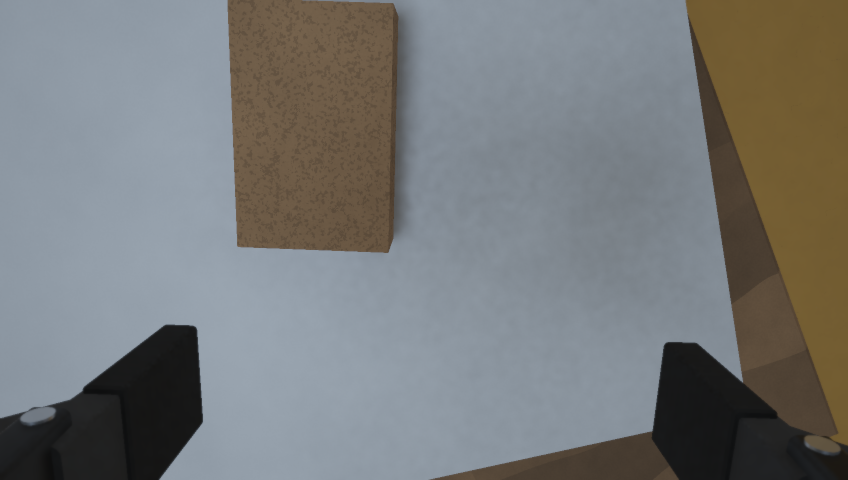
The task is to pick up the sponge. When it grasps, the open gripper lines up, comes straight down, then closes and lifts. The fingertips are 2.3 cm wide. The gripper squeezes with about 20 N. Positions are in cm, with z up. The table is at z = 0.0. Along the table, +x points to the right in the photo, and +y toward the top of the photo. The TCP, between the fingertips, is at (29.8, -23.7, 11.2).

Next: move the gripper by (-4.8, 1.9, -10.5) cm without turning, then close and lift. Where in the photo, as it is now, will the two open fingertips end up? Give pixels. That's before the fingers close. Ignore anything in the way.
(188, 219) and (446, 227)

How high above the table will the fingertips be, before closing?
0.7 cm

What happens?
It's held firmly, and lifts cleanly.

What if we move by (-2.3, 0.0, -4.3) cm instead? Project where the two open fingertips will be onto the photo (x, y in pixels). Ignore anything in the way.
(185, 312) and (529, 324)

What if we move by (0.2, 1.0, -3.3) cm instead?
(251, 293) and (621, 306)
